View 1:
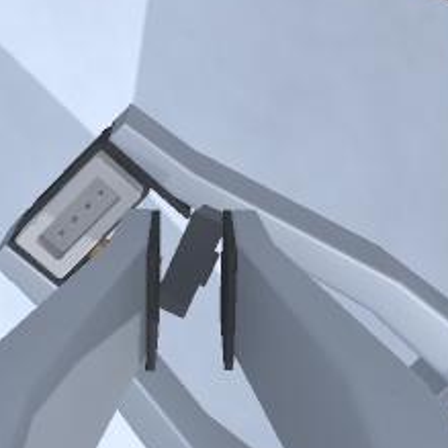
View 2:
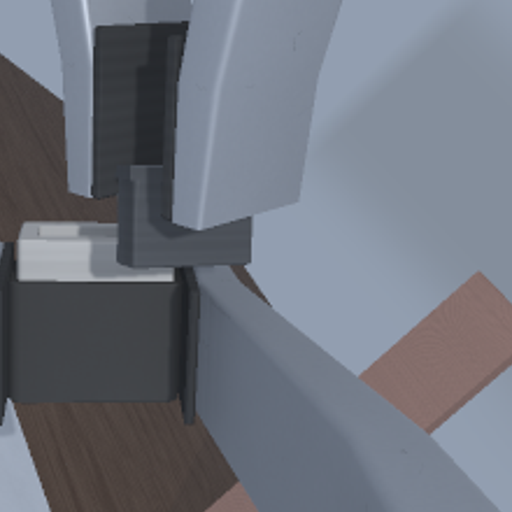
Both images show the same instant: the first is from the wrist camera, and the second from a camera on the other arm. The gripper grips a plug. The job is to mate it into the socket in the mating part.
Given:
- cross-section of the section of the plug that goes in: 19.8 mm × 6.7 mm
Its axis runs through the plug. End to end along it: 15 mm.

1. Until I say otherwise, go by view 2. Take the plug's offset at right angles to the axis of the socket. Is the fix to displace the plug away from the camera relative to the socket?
Yes
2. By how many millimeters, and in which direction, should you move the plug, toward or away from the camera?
23 mm away from the camera
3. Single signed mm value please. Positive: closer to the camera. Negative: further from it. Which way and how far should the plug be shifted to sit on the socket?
-23
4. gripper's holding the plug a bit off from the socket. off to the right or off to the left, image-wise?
to the right
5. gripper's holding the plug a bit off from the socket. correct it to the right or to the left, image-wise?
to the left
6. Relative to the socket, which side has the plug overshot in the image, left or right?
Right
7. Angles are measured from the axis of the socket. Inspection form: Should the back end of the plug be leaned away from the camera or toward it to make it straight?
The back end should be leaned 10° toward the camera.
